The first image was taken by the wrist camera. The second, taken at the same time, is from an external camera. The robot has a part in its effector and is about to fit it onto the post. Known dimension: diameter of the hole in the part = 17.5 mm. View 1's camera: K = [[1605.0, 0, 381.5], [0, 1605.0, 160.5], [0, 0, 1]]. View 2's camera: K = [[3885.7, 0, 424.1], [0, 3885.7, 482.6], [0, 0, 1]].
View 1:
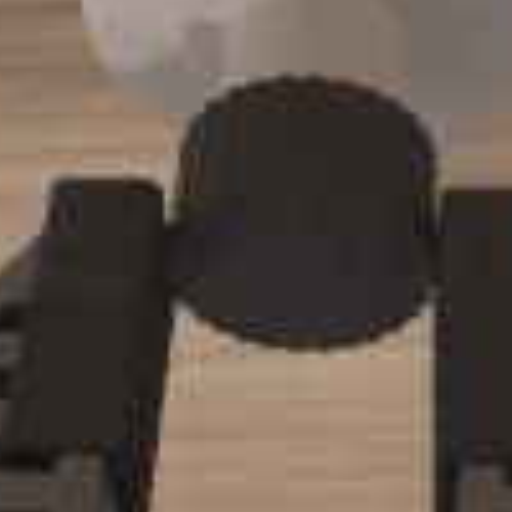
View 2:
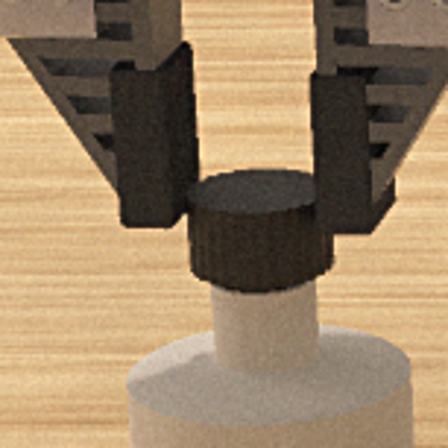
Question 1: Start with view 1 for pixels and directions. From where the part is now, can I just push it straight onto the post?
Yes. It's lined up and straight, so slide it straight on.
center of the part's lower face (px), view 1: (308, 163)
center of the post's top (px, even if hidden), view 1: (309, 149)
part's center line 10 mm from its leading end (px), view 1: (302, 257)
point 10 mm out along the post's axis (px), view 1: (303, 242)
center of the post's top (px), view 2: (262, 275)
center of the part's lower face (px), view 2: (262, 265)
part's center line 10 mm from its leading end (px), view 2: (258, 201)
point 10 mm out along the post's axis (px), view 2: (259, 212)
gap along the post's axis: 1.6 mm
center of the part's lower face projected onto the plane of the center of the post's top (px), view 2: (263, 275)
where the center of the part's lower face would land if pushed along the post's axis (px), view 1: (309, 148)
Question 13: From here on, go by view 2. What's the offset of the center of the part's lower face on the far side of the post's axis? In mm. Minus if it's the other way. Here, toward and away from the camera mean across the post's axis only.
0.1
